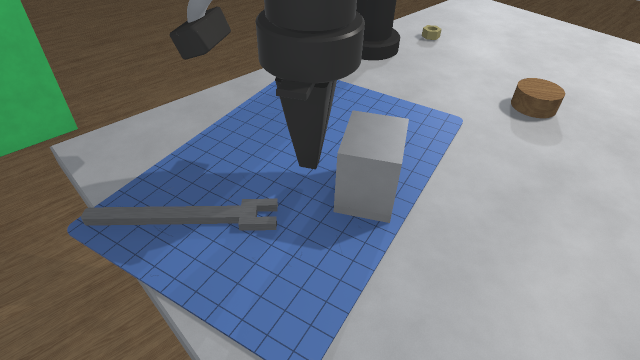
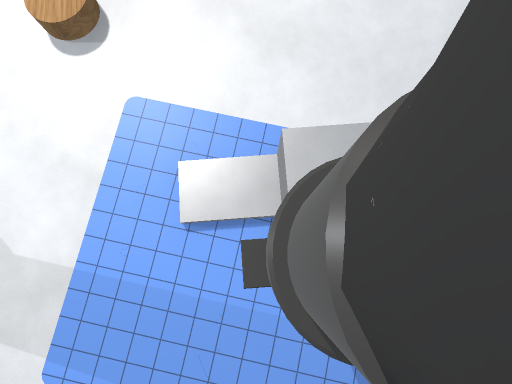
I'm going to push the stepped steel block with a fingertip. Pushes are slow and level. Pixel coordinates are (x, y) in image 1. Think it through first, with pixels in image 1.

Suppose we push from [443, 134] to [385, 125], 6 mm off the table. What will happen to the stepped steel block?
Center of mass: [372, 162]
Looking along the push, its line passes 98 mm right of the center of mass.
Pushing on the right turns it counterclockwise.
Answer: It slides, and turns counterclockwise by about 15° (seen from above).
